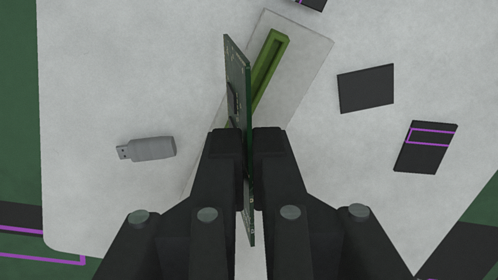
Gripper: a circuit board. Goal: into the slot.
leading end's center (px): [229, 116]
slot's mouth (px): [244, 111]
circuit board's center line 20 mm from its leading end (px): [238, 138]
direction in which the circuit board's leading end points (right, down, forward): [-0.21, -0.46, 0.86]
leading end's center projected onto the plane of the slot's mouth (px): [230, 104]
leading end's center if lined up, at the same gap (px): [244, 124]
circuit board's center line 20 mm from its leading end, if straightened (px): [228, 140]

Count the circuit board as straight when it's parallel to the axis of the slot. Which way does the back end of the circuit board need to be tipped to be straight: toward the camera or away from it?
The back end needs to be tipped away from the camera.

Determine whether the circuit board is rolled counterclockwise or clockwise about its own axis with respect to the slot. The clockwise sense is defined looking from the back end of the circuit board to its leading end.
counterclockwise

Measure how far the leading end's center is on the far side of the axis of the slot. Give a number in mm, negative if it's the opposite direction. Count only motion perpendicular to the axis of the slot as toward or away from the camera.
-4

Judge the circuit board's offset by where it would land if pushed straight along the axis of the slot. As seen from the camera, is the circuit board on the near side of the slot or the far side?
near
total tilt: 11°
